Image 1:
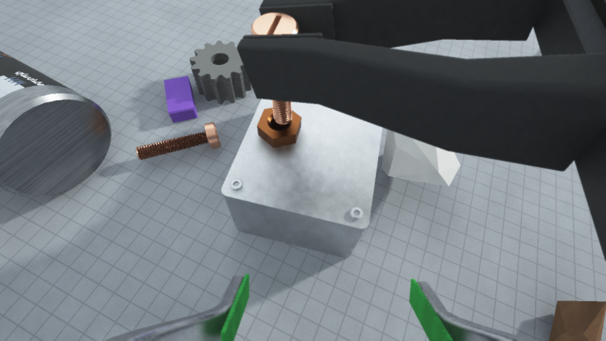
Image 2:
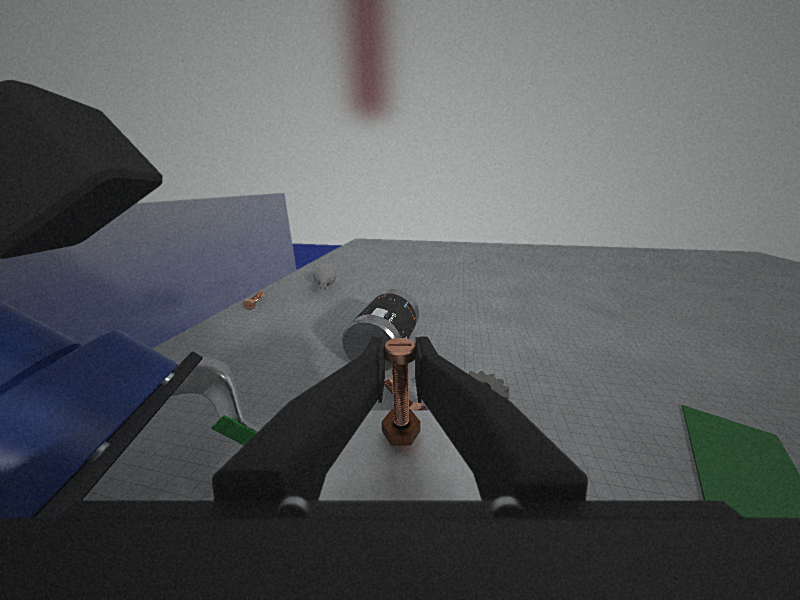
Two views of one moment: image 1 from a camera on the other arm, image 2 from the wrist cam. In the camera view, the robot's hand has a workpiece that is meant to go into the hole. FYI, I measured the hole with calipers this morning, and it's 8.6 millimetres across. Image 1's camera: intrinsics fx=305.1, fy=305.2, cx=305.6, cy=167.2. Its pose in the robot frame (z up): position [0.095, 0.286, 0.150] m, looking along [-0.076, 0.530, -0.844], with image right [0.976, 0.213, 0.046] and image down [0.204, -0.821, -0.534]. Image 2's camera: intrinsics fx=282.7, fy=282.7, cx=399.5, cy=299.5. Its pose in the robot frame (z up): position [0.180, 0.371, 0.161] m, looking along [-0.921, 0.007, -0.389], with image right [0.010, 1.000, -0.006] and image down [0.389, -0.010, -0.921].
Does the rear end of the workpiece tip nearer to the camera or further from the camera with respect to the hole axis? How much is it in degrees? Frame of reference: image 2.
further, 3°

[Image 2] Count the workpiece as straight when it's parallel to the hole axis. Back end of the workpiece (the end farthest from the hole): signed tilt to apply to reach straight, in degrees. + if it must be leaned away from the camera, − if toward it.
-3°

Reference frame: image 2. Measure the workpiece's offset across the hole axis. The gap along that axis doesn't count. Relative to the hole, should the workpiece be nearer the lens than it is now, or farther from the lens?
Farther

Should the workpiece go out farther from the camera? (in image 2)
Yes
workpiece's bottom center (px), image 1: [283, 118]
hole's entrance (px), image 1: [279, 121]
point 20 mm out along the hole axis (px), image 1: [278, 87]
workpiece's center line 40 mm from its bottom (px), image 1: [275, 35]
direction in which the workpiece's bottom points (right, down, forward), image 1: [0.00, 0.53, 0.85]
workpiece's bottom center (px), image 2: [401, 420]
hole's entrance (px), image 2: [401, 421]
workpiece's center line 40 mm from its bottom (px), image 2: [400, 351]
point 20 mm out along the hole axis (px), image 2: [400, 390]
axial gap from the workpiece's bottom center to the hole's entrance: 2.5 mm
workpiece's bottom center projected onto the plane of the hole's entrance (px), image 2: [401, 424]
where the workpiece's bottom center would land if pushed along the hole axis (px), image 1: [283, 121]
